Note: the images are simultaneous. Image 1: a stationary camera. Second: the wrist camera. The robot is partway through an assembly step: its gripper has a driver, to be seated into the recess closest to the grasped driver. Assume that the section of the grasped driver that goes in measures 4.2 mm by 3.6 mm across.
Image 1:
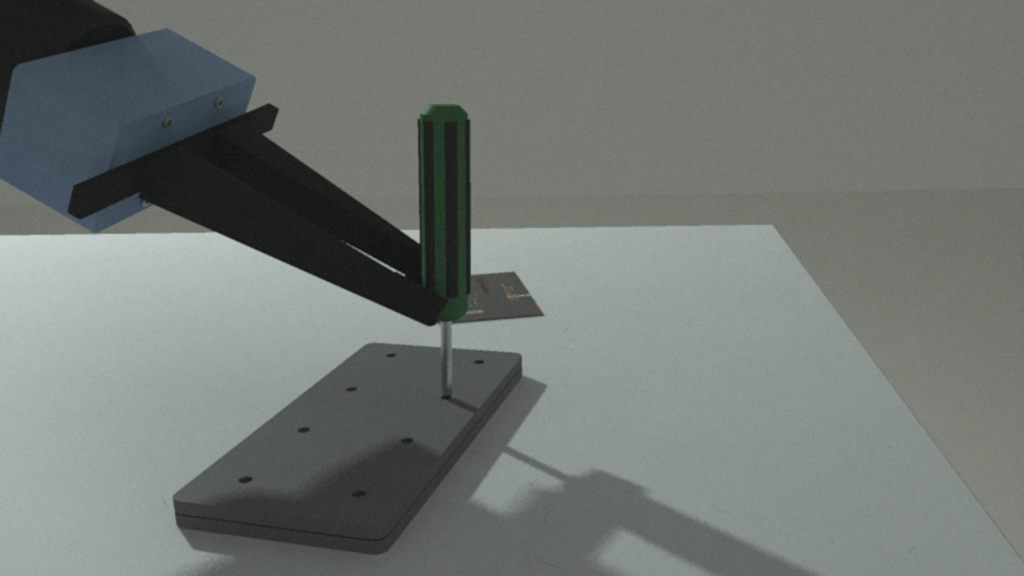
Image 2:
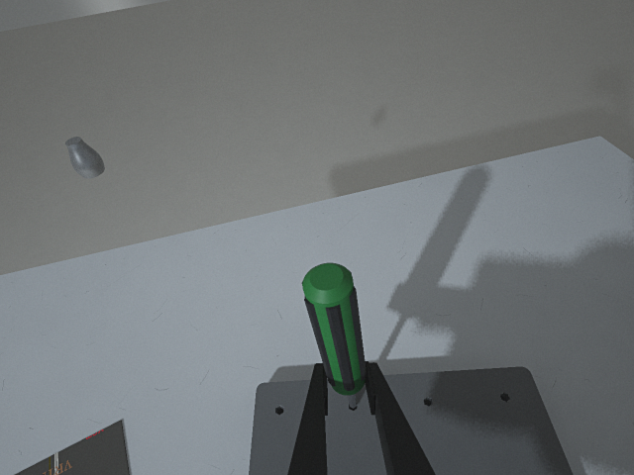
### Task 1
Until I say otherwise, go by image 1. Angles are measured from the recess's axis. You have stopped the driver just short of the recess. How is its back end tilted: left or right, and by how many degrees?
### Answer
Right, 2°
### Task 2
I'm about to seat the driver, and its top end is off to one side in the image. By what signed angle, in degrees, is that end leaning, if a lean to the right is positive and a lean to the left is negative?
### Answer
2°
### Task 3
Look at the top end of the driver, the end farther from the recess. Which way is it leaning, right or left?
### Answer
Right
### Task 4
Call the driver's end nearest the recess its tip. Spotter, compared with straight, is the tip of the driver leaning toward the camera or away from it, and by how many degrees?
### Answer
Toward the camera, 2°
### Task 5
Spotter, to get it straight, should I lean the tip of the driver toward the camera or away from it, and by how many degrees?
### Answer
Away from the camera, 2°
